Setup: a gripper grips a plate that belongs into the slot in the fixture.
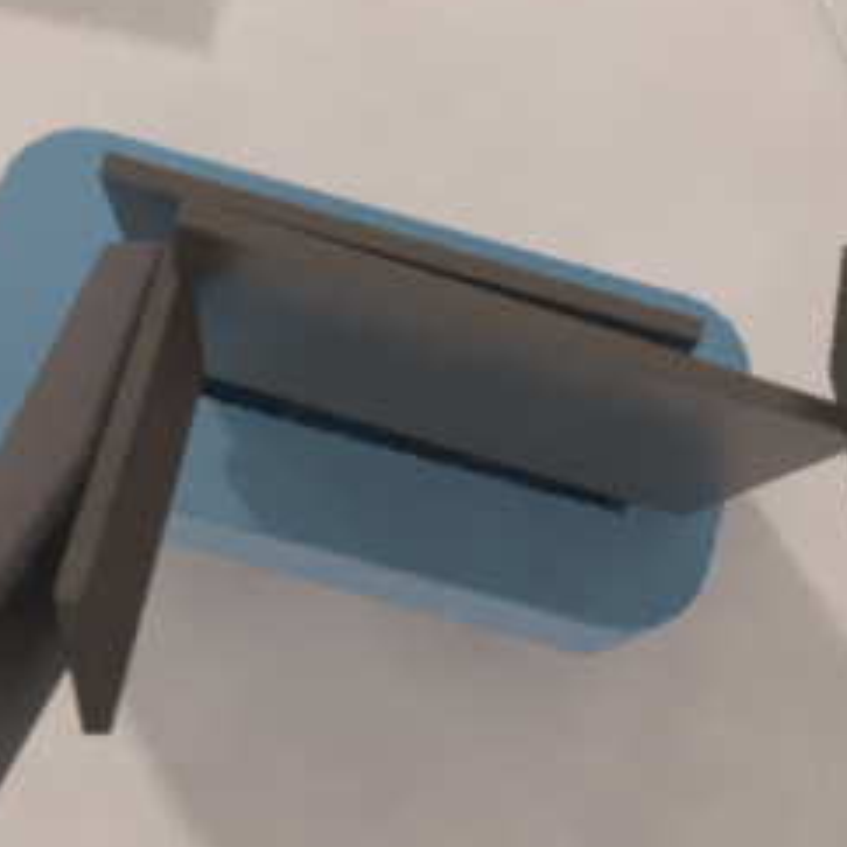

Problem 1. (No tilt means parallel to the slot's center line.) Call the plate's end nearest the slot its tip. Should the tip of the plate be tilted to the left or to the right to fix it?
The tip should be tilted to the right.
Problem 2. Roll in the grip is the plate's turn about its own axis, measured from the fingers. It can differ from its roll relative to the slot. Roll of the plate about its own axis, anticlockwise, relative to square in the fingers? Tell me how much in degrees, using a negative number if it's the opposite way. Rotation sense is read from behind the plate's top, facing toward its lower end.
-15
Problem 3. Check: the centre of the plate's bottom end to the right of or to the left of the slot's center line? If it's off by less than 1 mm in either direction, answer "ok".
Right
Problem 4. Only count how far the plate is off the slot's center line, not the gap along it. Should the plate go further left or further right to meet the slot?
left
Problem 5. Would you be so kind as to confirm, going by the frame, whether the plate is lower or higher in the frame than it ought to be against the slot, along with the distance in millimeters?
Lower, 1.4 mm
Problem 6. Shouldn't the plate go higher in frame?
Yes
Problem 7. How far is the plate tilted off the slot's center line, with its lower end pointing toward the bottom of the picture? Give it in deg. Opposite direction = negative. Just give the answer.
-1
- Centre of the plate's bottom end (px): [430, 430]
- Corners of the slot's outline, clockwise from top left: [104, 329], [635, 477], [626, 513], [92, 365]
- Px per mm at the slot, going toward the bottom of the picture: 10.8
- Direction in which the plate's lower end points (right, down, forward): [-0.22, 0.20, 0.96]
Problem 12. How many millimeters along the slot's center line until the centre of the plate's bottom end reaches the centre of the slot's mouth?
Hard to tell from nearly end-on: roughly 0 to 6 mm. A side view would settle it.
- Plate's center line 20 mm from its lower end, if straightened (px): [444, 381]
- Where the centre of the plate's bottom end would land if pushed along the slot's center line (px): [428, 438]
